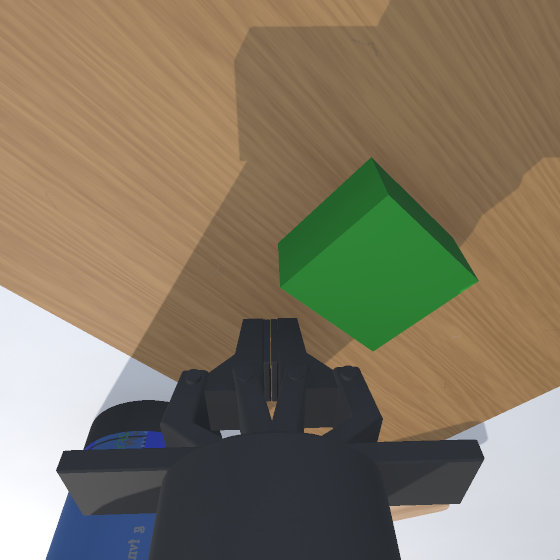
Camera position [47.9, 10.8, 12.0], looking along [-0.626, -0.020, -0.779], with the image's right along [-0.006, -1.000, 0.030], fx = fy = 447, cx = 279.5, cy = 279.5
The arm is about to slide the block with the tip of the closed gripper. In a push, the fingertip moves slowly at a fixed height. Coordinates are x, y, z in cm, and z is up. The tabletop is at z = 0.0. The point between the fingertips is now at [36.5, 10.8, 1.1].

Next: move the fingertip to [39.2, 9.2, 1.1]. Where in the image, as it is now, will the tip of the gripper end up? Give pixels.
[322, 277]

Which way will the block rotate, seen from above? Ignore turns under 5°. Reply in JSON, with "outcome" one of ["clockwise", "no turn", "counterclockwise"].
{"outcome": "clockwise"}

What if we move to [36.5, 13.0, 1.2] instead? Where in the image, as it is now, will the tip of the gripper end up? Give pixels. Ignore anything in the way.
[207, 344]

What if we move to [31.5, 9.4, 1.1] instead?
[306, 420]
